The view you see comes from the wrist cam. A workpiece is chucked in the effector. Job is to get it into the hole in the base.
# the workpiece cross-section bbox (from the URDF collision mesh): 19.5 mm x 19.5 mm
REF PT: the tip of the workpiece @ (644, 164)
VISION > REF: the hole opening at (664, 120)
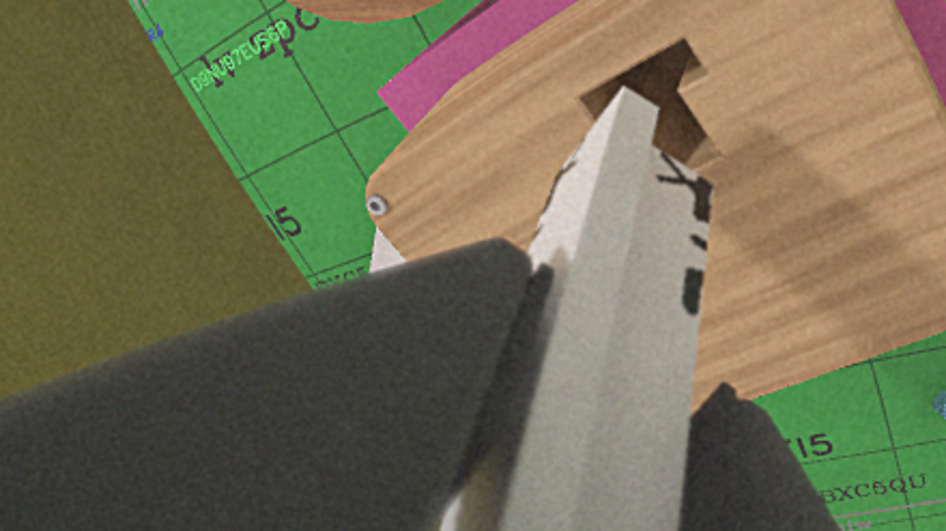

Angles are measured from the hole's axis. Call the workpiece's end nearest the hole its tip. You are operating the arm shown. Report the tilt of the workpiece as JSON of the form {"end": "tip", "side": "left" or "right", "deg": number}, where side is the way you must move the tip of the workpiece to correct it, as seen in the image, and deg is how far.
{"end": "tip", "side": "right", "deg": 4}
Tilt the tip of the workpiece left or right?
Right
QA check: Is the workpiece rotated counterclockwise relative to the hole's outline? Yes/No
Yes
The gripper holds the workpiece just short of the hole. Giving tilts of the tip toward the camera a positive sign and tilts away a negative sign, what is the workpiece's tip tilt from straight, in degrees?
+6°
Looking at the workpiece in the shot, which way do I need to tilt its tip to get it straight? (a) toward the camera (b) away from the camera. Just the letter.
b
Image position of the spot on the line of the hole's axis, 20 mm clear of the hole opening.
(644, 177)
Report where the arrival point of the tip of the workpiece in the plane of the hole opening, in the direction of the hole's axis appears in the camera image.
(660, 119)
